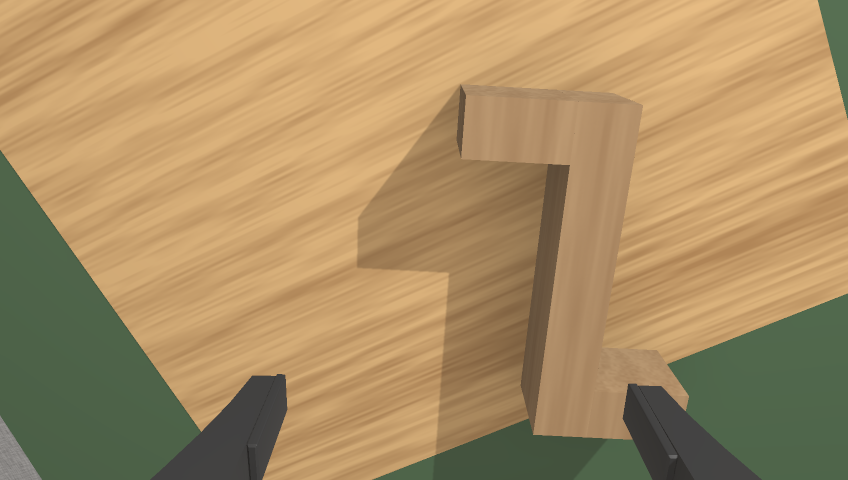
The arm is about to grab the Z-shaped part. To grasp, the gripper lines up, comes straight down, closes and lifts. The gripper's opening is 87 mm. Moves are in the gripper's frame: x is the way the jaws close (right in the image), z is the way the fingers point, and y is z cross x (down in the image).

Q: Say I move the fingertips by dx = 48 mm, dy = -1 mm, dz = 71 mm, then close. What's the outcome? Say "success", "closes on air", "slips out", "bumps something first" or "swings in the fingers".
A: success

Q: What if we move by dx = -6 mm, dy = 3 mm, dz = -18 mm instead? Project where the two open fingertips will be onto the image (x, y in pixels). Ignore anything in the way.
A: (246, 446) and (622, 456)

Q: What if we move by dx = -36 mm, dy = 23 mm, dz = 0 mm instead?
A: (155, 460) and (478, 469)
